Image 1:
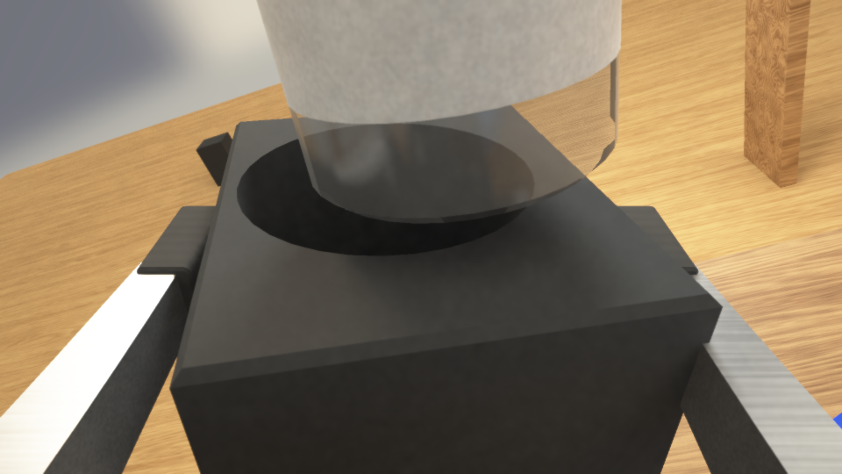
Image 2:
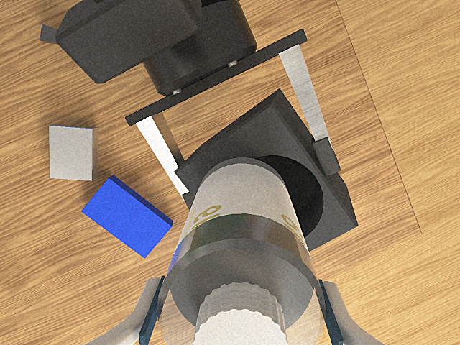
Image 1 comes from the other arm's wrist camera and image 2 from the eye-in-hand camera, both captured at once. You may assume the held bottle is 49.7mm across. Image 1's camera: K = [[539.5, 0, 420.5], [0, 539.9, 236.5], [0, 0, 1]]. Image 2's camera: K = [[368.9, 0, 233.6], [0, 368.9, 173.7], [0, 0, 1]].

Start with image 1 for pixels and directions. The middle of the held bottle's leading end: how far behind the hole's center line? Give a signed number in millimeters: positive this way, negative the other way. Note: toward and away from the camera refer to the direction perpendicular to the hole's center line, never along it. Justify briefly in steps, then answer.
Image 1: leading end at [459, 152], hole at [387, 174]
Image 2: leading end at [242, 200], hole at [273, 202]
Let g be the gap along the axis, d the offset away from image 1's camera, and s the offset to the right in image 1
s ≈ 12.9 mm
In image 1 it looks 3.2 mm out along the axis: 0.9 g + 0.43 d - 0.03 s = 3.2
In image 2 it looks 2.4 mm out along the axis: 0.4 g + 0.76 d + 0.51 s = 2.4
Solving: g = 8.8 mm, d = -10.1 mm
=> -10.1
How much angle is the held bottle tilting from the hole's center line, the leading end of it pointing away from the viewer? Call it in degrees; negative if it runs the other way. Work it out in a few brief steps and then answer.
Leading end at [459, 152]
20 mm back along its center line: [442, 27]
If it were straight, that would be at [463, 26]
The difference has a component of 0.4 px away from the viewer
At about 1.42 px/mm, that's 0.4 / 1.42 = 0.3 mm
Its tail end leans asin(0.3 / 20) = 1° that way, so its leading end points toward the viewer
=> -1
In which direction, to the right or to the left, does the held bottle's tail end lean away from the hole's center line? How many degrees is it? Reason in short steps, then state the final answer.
Leading end at [459, 152]
20 mm back along its center line: [442, 27]
If it were straight, that would be at [463, 26]
The difference has a component of 21.5 px to the left
At about 6.77 px/mm, that's 21.5 / 6.77 = 3.2 mm
Its tail end leans asin(3.2 / 20) = 9° that way, so its leading end points to the right
=> left, 9°
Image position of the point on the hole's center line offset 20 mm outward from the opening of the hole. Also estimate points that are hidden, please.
[382, 69]
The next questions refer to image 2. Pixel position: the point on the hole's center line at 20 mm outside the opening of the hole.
[270, 217]
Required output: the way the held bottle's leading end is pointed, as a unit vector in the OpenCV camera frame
[0.03, -0.28, 0.96]
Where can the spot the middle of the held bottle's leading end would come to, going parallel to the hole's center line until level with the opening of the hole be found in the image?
[245, 194]
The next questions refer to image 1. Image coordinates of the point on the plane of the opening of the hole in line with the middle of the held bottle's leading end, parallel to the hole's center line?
[457, 199]
